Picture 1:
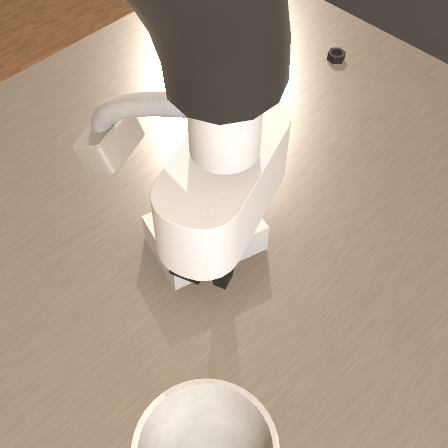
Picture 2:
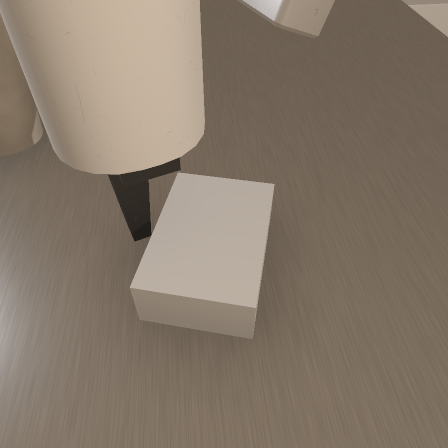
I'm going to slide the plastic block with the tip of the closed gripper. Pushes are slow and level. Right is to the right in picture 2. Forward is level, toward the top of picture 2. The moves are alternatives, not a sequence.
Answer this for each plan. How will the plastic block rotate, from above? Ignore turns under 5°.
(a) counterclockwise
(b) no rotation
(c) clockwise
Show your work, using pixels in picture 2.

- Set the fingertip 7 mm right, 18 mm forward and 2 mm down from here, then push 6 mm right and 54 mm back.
Center of mass: (211, 247)
Path: (156, 212) to (156, 289)
Looking along the push, its line passes 29 mm right of the center of mass.
Pushing on the right turns it counterclockwise.
Answer: a

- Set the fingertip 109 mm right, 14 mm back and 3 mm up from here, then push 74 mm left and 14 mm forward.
Center of mass: (211, 247)
Path: (342, 247) to (203, 228)
Looking along the push, its line passes 14 mm right of the center of mass.
Pushing on the right turns it counterclockwise.
Answer: a

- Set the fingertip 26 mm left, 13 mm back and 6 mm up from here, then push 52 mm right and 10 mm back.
Center of mass: (211, 247)
Path: (85, 242) to (182, 256)
Looking along the push, its line passes 10 mm right of the center of mass.
Pushing on the right turns it counterclockwise.
Answer: a
